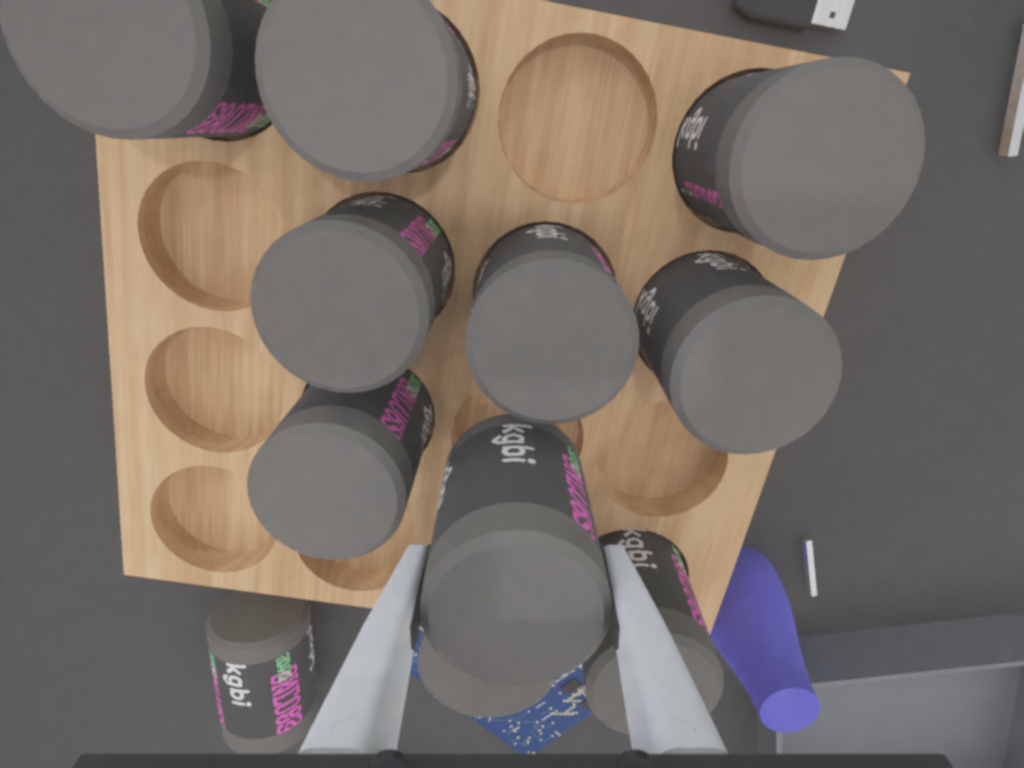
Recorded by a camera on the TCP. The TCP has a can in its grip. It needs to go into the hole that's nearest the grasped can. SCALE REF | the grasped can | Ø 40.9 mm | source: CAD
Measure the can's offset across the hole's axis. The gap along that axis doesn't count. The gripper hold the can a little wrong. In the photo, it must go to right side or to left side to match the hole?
Right side
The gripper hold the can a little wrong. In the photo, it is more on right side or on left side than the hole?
Left side
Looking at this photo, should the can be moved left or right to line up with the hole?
It should be moved right.
